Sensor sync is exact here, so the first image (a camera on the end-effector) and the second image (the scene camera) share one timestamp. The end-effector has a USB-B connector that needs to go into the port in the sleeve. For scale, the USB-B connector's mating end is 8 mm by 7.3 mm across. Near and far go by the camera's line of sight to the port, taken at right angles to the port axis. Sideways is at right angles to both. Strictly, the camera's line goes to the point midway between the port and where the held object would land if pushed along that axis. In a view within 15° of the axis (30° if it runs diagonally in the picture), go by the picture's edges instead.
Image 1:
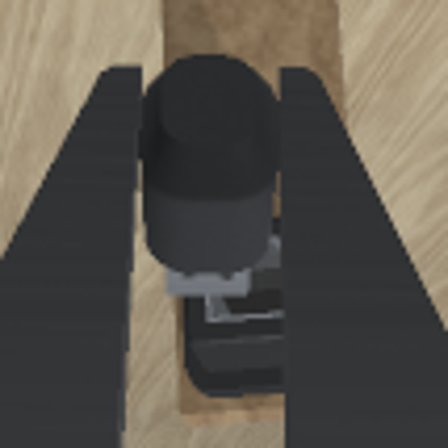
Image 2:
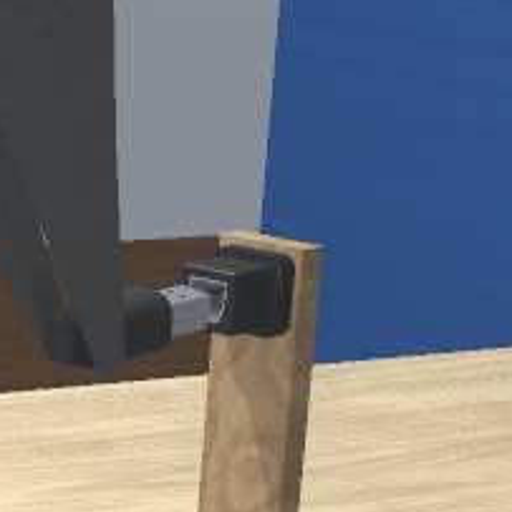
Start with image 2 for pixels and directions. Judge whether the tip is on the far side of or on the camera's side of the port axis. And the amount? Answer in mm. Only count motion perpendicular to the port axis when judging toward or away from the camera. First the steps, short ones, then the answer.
Image 2: tip at (196, 307), port at (206, 299)
Image 1: tip at (207, 260), port at (249, 278)
Let g be the gap along the axis, d the offset away from image 2's camera, and s the offset downward in image 2
s ≈ 1.1 mm
In image 2 it looks 2.2 mm out along the axis: 0.6 g + 0.8 d = 2.2
In image 1 it looks -3.1 mm across the axis (right is positive): 1.0 d + 0.02 s = -3.1
Solving: g = 7.8 mm, d = -3.1 mm
Final answer: Camera's side, 3.1 mm

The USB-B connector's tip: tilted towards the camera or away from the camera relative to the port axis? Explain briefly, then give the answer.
If it were straight, the USB-B connector would be seen about 37° from end-on
It's seen about 46° from end-on
Its back end leans 46 - 37 = 9° away from the camera, so its tip points towards the camera
Final answer: Towards

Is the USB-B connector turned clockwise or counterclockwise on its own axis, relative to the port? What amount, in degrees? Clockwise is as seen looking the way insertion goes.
Clockwise, 3 deg

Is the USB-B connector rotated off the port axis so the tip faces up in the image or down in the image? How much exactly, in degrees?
Up, 2 deg
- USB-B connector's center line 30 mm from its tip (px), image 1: (209, 134)
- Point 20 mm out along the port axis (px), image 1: (224, 223)
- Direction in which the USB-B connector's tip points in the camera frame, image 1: [-0.01, 0.43, 0.90]
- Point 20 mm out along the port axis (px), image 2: (145, 311)
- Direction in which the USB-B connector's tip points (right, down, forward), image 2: [0.77, -0.22, 0.60]
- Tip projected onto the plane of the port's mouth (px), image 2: (219, 302)
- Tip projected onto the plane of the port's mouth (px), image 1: (217, 281)

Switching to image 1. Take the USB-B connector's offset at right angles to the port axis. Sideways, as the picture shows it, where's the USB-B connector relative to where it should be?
Too far left

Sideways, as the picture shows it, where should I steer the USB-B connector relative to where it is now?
Further right

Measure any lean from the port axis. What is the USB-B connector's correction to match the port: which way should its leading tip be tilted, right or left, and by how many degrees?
Right, 9 degrees

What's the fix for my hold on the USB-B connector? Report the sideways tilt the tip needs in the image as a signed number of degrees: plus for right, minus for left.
9°
